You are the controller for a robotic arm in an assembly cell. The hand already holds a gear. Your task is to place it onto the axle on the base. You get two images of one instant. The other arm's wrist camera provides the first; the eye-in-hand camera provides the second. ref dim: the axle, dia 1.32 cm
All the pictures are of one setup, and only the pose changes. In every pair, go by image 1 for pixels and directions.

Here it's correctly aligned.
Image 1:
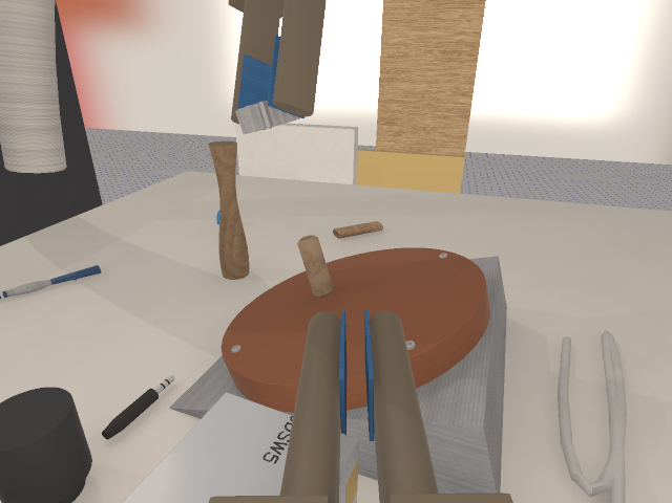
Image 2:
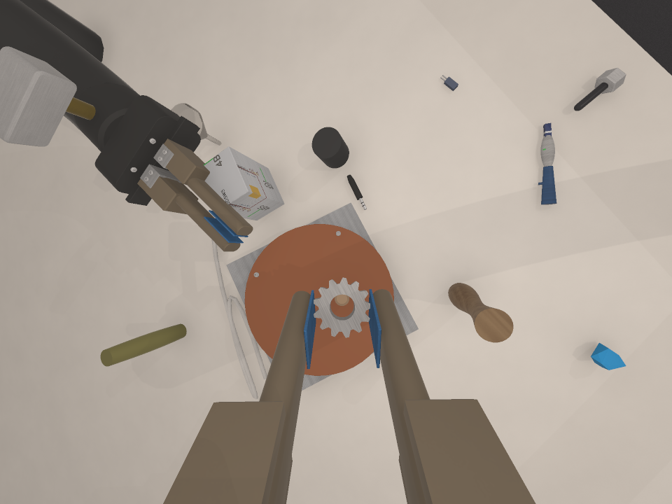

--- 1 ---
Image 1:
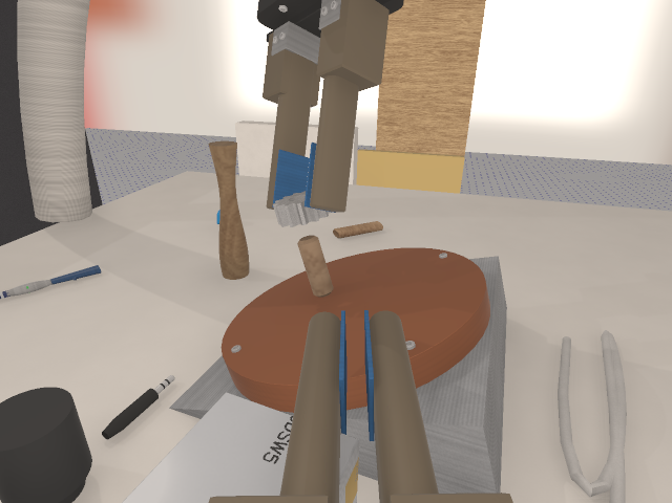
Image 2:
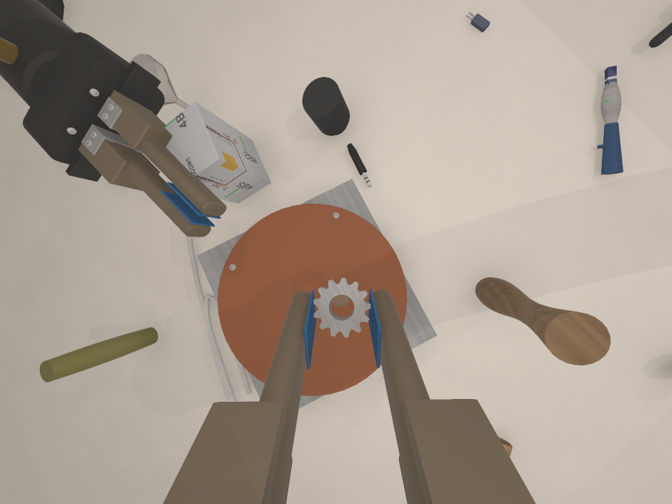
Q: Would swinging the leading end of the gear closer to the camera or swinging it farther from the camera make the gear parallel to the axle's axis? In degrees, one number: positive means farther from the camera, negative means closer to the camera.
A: -2

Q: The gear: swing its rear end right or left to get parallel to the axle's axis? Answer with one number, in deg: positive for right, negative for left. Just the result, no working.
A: -2
